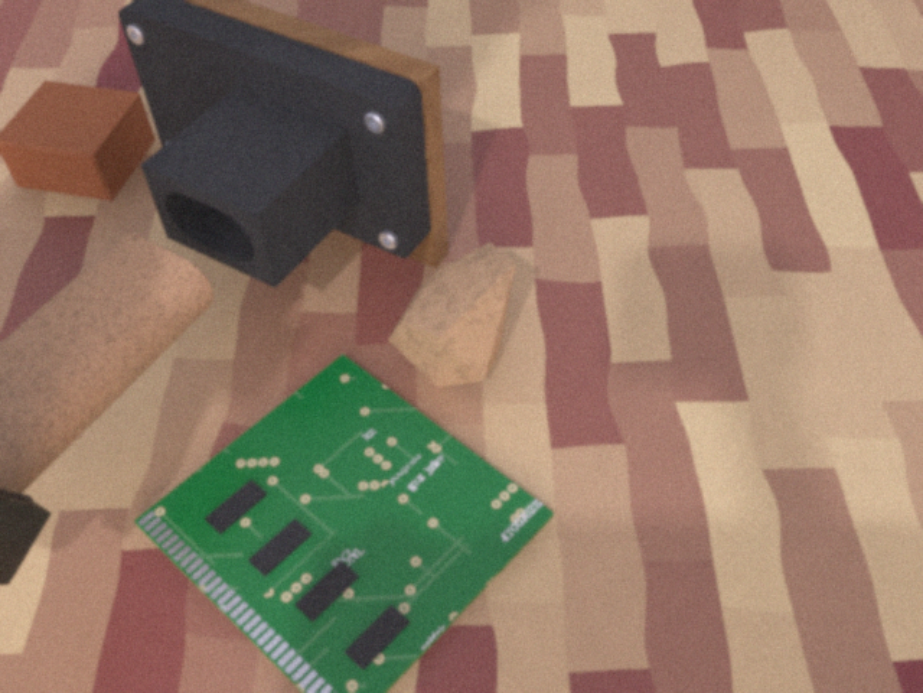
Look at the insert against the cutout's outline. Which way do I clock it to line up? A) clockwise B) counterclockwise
B

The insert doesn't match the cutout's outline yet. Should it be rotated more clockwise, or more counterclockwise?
It should be rotated more counterclockwise.

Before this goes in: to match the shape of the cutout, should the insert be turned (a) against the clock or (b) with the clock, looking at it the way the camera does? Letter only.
a

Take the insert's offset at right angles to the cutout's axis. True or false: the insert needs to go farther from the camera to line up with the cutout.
True

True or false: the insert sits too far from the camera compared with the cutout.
False
